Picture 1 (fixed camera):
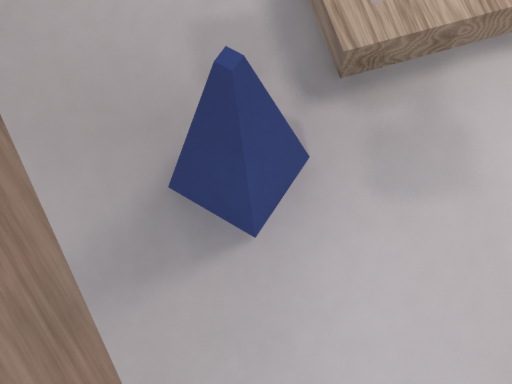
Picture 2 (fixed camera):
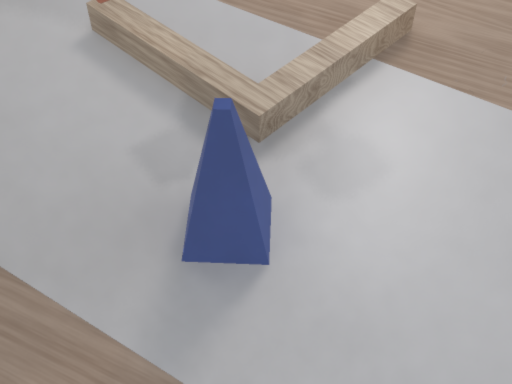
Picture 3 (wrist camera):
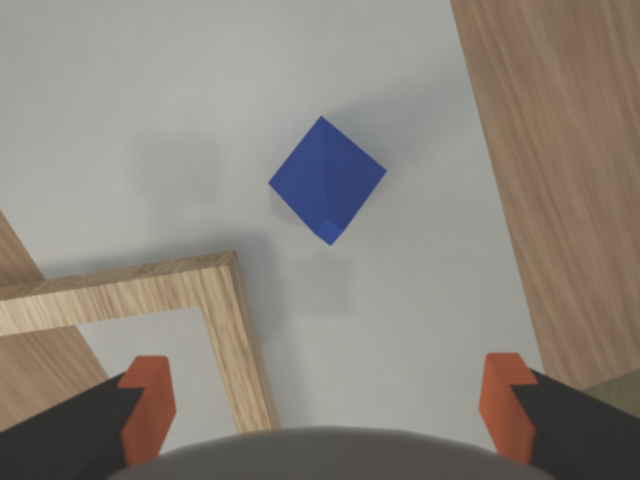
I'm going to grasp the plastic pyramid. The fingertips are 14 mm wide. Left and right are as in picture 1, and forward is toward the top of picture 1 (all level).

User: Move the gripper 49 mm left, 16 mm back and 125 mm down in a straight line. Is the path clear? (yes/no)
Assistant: no
